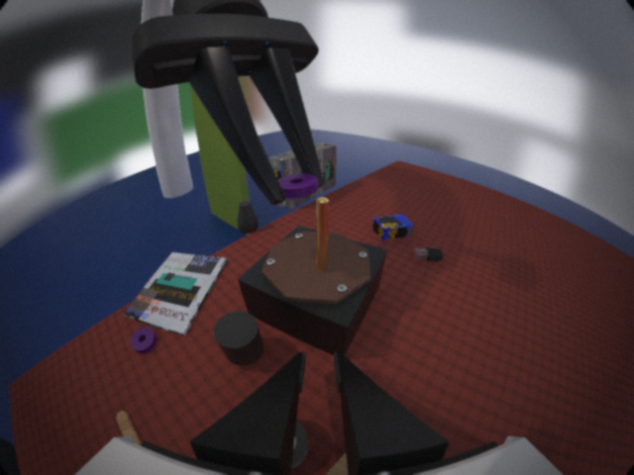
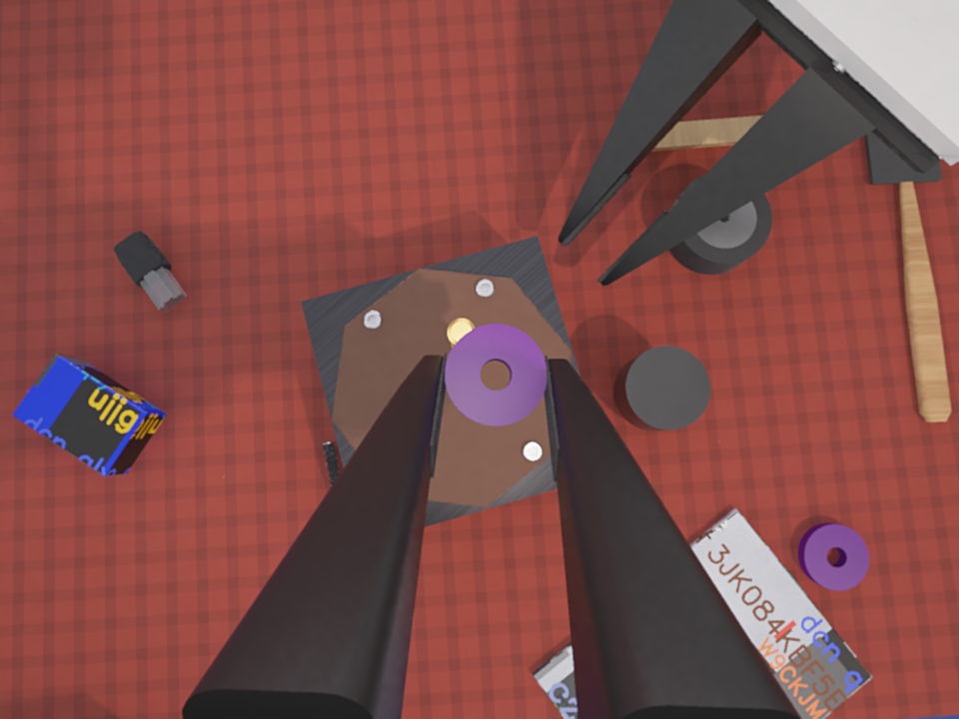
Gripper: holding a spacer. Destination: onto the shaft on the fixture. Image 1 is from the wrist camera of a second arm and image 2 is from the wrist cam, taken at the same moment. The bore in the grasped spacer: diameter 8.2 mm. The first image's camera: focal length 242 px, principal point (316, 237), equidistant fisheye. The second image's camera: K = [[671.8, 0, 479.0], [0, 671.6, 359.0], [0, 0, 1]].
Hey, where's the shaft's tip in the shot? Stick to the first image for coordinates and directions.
(322, 198)
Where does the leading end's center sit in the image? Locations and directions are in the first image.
(297, 189)
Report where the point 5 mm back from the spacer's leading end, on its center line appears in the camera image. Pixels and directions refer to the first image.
(296, 182)
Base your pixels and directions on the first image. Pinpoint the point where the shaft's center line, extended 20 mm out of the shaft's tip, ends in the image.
(322, 168)
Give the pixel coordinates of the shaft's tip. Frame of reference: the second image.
(461, 331)
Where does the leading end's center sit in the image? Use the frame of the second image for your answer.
(494, 376)
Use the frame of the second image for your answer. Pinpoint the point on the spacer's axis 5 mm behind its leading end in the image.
(495, 374)
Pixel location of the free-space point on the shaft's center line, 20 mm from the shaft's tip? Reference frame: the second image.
(458, 318)
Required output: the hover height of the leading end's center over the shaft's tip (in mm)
5.4 mm
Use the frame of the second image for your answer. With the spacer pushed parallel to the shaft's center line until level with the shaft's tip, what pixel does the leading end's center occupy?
(494, 378)
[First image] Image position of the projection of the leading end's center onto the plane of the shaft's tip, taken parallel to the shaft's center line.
(297, 197)
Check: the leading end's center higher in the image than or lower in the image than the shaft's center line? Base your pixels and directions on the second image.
Lower
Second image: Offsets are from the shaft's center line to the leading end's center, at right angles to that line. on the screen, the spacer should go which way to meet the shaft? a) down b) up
b
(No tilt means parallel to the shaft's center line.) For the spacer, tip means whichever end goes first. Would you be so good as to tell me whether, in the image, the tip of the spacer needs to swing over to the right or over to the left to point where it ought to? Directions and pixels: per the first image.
It needs to swing 3.1° over to the left.
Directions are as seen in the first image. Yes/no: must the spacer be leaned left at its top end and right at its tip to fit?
no
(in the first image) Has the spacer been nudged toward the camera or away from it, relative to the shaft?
Away from it
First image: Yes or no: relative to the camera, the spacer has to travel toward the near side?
Yes
